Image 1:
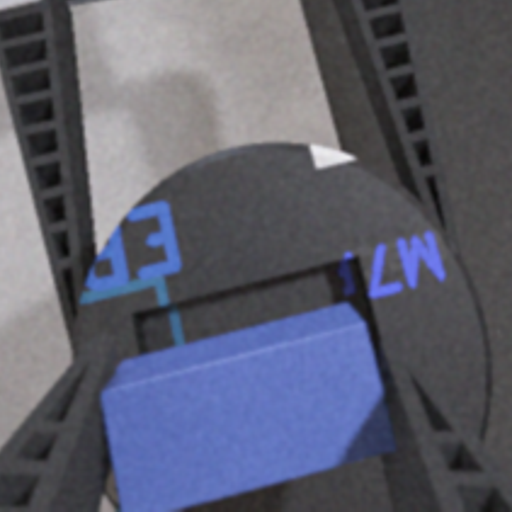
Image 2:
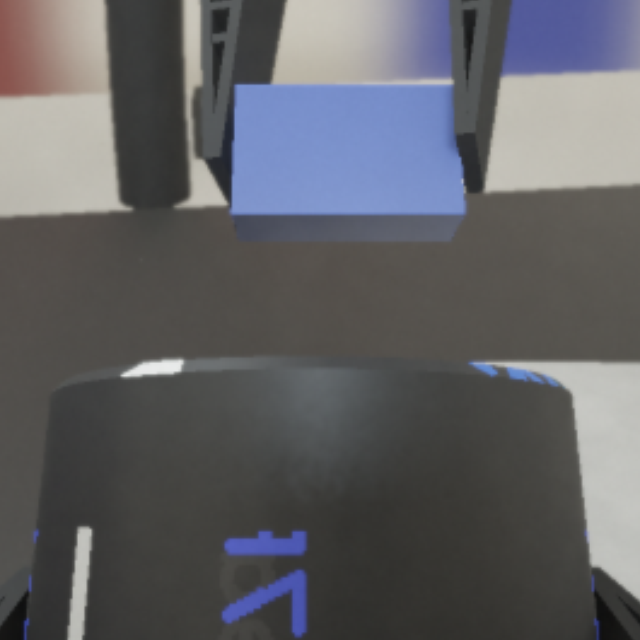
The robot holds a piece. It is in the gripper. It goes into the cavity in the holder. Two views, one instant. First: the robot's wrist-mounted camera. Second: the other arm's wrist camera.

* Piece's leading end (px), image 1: (247, 384)
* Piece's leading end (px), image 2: (346, 228)
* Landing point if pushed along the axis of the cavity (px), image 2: (348, 389)
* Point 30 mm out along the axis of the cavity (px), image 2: (330, 208)
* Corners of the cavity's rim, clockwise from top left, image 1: (131, 313), (358, 254), (394, 387), (157, 450)
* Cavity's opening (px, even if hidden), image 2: (332, 389)
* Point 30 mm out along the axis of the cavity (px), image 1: (263, 383)
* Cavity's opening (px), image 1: (260, 349)
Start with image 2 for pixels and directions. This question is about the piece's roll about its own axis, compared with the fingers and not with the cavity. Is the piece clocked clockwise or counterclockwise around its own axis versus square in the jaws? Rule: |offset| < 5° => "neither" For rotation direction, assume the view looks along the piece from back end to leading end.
Counterclockwise
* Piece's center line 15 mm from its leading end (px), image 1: (247, 406)
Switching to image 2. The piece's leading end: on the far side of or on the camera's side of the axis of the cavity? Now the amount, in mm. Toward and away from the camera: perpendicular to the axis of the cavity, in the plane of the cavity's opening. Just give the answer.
0.4 mm to the far side
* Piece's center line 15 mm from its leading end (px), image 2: (345, 146)
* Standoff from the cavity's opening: 26.4 mm
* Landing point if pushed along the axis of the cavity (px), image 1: (247, 355)
